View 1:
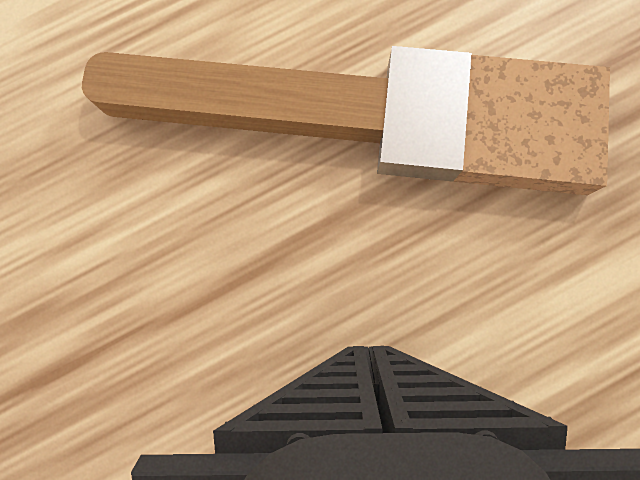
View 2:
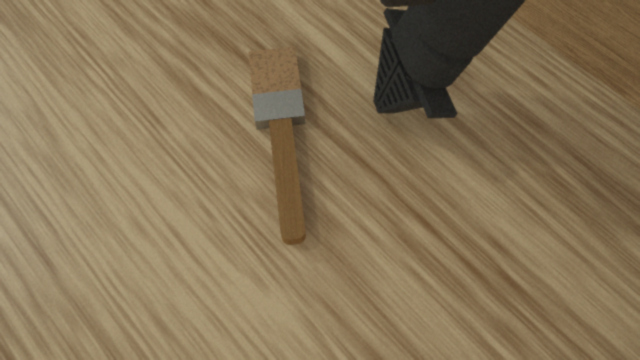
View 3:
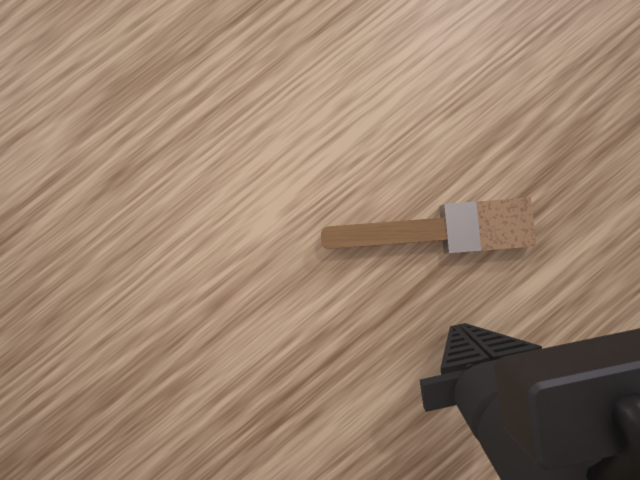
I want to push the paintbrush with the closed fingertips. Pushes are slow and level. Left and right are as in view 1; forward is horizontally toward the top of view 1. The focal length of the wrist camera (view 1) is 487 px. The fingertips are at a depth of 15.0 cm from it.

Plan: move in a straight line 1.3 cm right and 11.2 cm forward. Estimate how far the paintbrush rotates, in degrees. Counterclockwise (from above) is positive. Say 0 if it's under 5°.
29

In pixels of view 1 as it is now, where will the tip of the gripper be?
(401, 37)

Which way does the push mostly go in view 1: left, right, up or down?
up

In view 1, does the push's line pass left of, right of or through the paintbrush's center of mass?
Right of it
